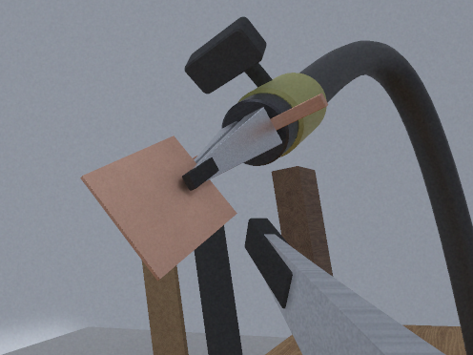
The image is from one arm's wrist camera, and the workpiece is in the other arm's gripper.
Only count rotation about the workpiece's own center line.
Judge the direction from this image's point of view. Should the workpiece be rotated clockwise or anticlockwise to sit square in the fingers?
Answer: clockwise
